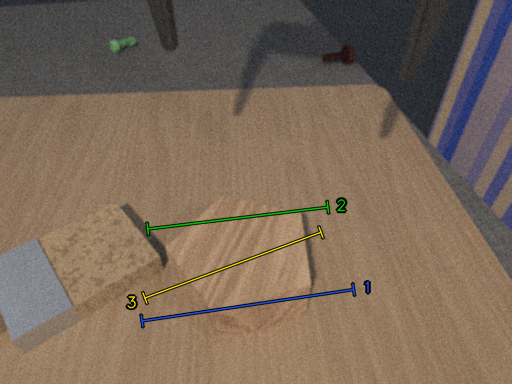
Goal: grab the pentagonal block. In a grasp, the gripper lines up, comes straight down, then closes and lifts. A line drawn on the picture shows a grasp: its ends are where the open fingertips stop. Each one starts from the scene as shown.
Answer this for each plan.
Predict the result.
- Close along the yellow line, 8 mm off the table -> It's held firmly, and lifts cleanly.
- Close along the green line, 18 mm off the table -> It slips out as the fingers close.
